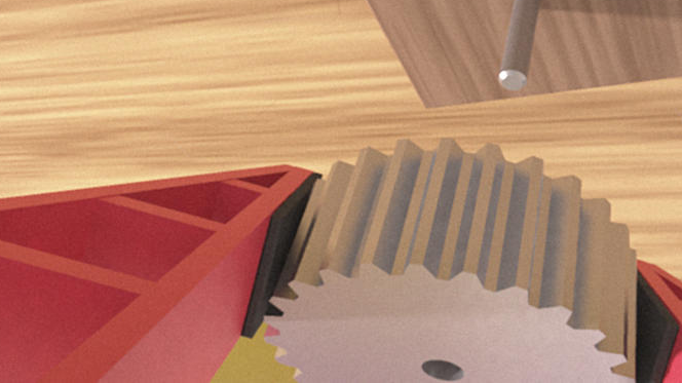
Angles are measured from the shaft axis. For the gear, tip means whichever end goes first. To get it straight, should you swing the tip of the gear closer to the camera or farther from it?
closer
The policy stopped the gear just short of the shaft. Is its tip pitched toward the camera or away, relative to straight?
Its tip is pitched away from the camera.
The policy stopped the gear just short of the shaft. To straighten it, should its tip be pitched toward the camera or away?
Its tip should be pitched toward the camera.
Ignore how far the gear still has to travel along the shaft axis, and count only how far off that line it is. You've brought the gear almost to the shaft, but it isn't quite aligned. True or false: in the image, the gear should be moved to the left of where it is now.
False
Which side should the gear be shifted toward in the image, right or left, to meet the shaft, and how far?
Right, 2.3 mm
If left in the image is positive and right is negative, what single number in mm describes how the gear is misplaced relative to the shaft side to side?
+2.3 mm
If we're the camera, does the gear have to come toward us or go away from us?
away from us
